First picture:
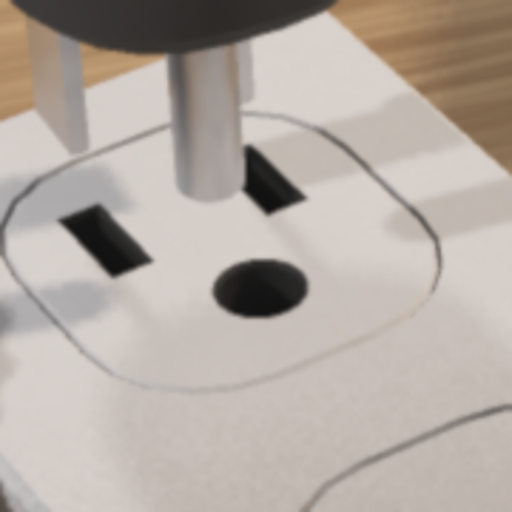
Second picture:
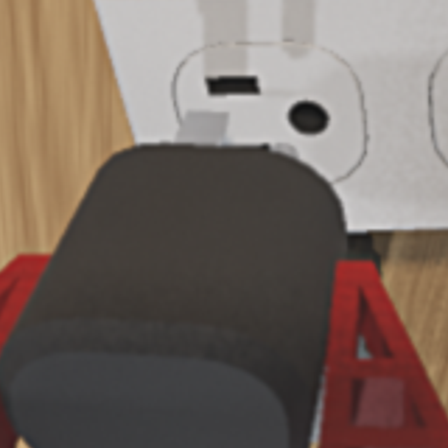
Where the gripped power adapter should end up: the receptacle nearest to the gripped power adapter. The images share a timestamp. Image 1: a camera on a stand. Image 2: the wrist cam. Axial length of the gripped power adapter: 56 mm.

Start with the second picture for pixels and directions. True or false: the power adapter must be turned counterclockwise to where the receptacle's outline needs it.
True

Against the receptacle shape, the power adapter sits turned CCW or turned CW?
CW

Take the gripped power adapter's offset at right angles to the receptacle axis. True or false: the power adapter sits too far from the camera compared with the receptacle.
True

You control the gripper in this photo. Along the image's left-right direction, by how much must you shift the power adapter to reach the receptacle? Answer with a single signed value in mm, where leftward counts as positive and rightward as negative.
-2.5 mm

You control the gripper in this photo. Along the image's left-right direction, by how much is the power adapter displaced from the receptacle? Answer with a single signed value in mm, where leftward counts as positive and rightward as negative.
+2.5 mm

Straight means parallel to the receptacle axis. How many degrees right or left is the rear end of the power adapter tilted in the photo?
2° left.

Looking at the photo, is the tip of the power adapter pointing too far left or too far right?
It's pointing too far right.

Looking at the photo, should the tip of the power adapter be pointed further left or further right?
It should be pointed further left.
